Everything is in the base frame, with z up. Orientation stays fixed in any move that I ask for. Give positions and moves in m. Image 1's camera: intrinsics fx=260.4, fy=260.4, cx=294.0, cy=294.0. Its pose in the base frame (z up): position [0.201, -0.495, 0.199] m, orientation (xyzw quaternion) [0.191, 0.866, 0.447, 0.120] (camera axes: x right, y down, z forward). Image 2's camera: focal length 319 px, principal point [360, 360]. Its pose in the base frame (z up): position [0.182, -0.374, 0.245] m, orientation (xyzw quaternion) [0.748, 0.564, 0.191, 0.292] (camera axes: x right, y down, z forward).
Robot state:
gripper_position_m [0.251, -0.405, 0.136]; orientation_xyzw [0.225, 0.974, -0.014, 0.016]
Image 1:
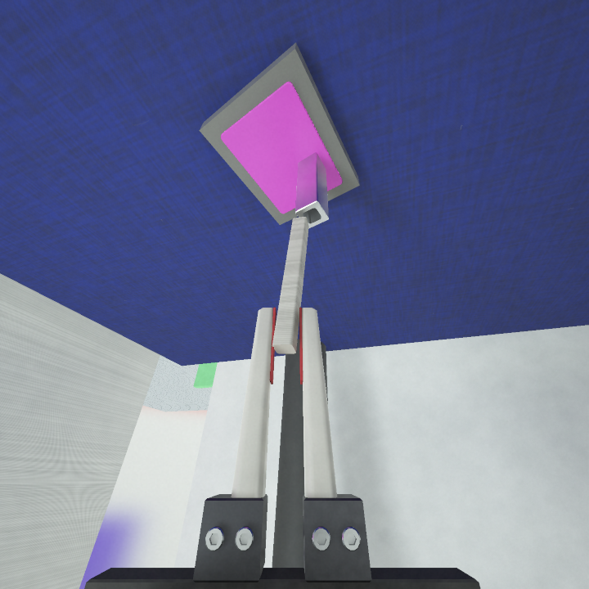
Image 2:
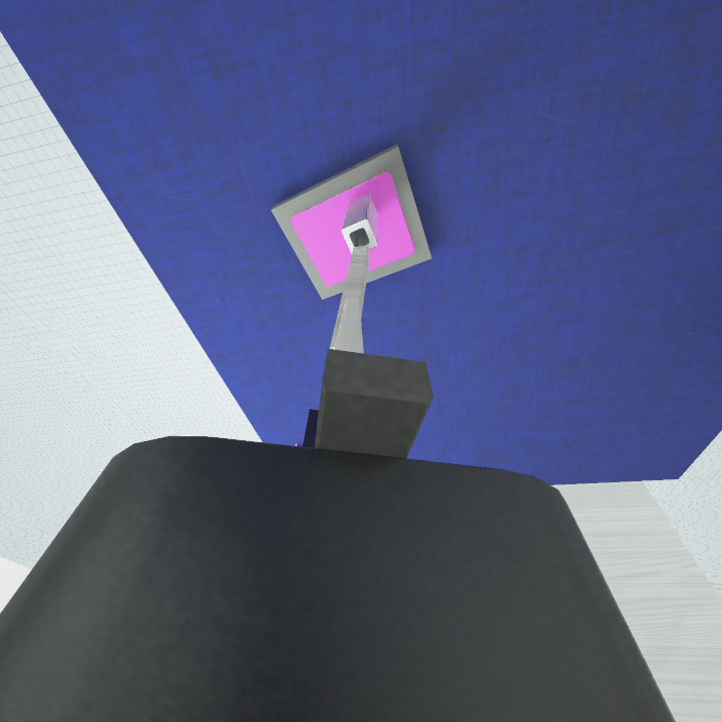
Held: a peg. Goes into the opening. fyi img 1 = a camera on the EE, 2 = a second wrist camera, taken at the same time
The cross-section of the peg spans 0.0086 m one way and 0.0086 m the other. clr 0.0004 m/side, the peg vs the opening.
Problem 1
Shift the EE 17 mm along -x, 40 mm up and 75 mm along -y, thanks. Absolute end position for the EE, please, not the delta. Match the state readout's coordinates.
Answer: [0.234, -0.480, 0.176]
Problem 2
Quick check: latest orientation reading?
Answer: [0.225, 0.974, -0.014, 0.016]
